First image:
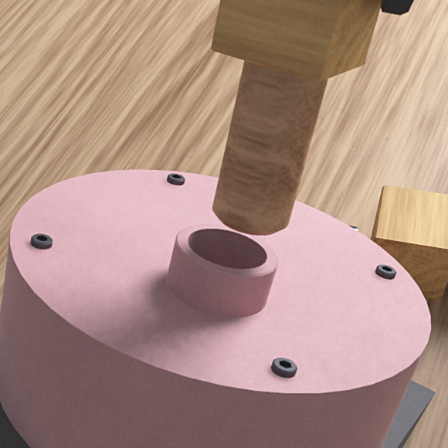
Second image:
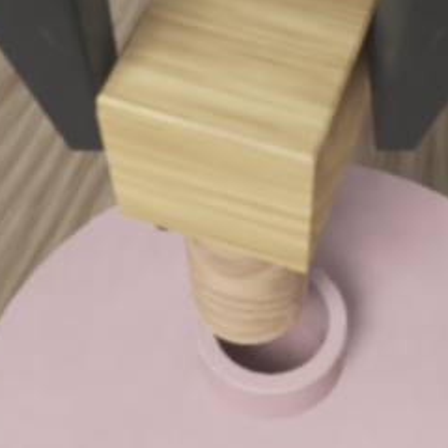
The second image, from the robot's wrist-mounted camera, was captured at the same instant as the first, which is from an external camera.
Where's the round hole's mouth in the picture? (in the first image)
[227, 247]

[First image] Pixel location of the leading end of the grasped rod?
[248, 221]

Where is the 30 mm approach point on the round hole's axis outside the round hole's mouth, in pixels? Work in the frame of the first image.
[260, 128]

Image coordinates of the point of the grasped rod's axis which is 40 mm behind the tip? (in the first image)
[291, 48]

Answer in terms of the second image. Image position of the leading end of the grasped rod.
[249, 294]

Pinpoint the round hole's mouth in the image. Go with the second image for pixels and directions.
[270, 319]

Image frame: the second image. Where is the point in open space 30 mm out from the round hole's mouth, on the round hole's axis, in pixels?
[264, 225]

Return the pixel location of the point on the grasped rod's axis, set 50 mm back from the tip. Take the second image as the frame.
[244, 110]

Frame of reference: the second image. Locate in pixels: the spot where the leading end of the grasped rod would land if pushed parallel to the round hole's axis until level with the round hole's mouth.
[251, 317]

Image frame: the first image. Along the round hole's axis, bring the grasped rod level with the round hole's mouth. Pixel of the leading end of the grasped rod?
[240, 252]

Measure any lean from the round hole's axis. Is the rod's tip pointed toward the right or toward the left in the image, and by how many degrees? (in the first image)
Toward the right, 2°

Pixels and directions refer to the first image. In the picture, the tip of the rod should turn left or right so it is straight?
left

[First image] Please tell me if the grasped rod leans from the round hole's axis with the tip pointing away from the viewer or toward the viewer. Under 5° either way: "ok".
ok

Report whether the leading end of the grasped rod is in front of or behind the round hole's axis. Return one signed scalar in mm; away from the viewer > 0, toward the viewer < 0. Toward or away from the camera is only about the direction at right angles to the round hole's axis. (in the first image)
-0.5

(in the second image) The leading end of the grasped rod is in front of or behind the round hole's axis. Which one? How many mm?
behind, 0.6 mm
